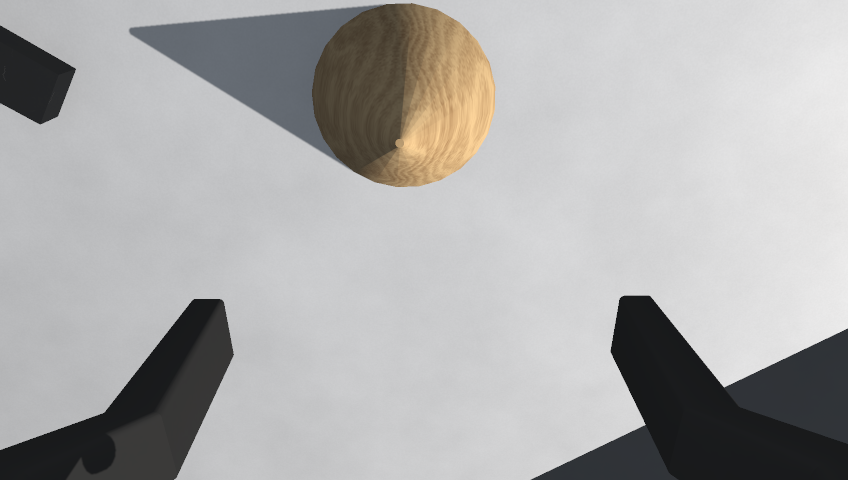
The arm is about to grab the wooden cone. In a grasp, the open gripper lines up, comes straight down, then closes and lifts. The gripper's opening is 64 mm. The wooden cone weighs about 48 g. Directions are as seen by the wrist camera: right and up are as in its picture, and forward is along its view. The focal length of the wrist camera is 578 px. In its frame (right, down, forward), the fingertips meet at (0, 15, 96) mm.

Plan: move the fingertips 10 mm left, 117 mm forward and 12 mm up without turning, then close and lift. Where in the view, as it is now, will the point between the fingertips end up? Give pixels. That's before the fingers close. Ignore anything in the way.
(396, 245)

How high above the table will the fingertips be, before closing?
40 mm

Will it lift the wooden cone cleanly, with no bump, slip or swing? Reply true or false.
false
